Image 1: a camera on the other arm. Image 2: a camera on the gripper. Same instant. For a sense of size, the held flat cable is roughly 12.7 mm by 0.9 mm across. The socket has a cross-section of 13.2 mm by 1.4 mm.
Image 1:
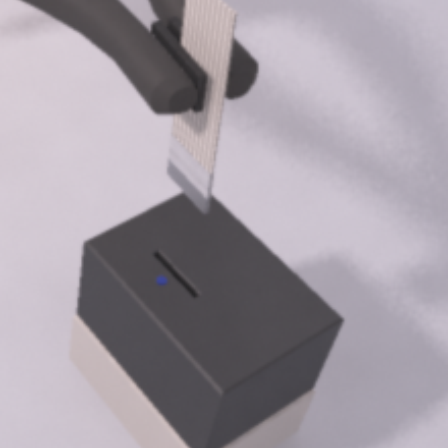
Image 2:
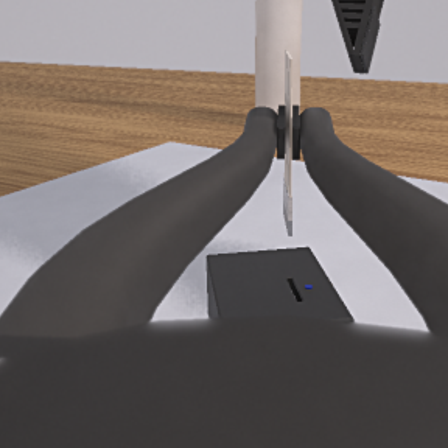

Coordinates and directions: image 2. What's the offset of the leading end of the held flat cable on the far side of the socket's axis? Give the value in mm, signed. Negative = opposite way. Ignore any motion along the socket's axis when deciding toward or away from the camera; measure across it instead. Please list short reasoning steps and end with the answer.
Image 2: bottom at x=287, y=224, socket at x=294, y=288
Image 1: bottom at x=187, y=192, socket at x=176, y=273
Let g be the gap along the axis, d the offset away from image 2's camera, and s the offset to the right in image 2
s ≈ -1.5 mm
In image 2 it looks 15.2 mm out along the axis: 0.89 g + 0.45 d = 15.2
In image 1 it looks 15.3 mm out along the axis: 0.63 g - 0.62 d - 0.46 s = 15.3
Solving: g = 19.2 mm, d = -4.1 mm
=> -4.1

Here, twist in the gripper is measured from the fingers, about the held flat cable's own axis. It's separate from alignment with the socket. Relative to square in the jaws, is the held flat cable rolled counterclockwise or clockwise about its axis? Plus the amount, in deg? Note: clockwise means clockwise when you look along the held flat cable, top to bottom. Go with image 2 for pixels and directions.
Counterclockwise, 6 deg

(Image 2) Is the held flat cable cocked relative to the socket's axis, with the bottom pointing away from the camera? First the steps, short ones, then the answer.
Bottom at x=287, y=224
30 mm back along its center line: x=288, y=108
If it were straight, that would be at x=286, y=106
The difference has a component of 1.8 px toward the camera
At about 0.78 px/mm, that's 1.8 / 0.78 = 2.3 mm
Its top leans asin(2.3 / 30) = 4° that way, so its bottom points away from the camera
=> Yes

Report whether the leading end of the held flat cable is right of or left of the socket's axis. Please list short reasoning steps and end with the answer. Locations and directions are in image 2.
Bottom at x=287, y=224, socket at x=294, y=288
Gap along the axis ≈ 19.0 mm
Pushed straight in, it lands at x=288, y=296
Its miss has a component of 5.9 px left
Scale that way ≈ 3.91 px/mm
Offset = 5.9 / 3.91 = 1.5 mm
=> Left

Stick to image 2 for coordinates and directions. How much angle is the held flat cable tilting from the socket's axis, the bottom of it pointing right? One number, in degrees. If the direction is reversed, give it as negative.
-1

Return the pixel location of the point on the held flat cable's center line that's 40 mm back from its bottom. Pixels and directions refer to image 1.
x=209, y=10

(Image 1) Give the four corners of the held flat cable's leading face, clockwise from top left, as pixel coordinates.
x=166, y=173, x=170, y=172, x=208, y=212, x=204, y=214

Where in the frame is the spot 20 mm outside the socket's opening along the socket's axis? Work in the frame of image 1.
x=190, y=206

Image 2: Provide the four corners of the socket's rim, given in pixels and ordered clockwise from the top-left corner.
x=286, y=277, x=291, y=277, x=302, y=300, x=297, y=301

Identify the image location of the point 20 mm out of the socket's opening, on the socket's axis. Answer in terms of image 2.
x=293, y=215

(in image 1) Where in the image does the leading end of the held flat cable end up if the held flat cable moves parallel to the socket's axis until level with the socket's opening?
x=173, y=256
